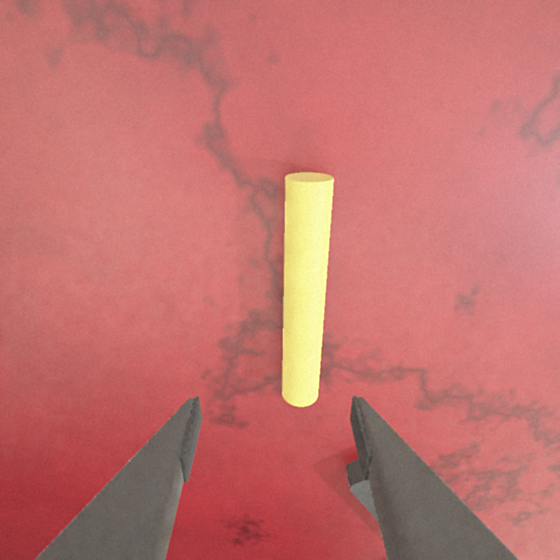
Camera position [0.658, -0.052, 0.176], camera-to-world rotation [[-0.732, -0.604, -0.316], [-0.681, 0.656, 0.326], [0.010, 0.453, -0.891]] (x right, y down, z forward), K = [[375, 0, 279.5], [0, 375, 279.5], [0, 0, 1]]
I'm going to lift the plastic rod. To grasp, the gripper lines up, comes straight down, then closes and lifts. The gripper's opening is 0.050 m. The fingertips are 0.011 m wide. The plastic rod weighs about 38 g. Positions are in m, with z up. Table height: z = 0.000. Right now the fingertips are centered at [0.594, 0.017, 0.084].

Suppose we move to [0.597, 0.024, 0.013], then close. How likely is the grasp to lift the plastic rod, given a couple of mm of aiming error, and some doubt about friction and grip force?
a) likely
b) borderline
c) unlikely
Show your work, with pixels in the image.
Open fingertips: [211, 306] and [310, 306]
Their height above the table: 0.013 m
Way in: a finger hits the plastic rod at [313, 304].
Answer: c

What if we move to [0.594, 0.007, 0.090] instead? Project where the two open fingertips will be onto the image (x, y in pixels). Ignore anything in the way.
[217, 405] and [378, 404]

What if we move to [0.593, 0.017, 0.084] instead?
[201, 408] and [351, 407]

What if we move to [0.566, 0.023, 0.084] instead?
[251, 455] and [388, 454]

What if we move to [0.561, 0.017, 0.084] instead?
[272, 452] and [410, 451]
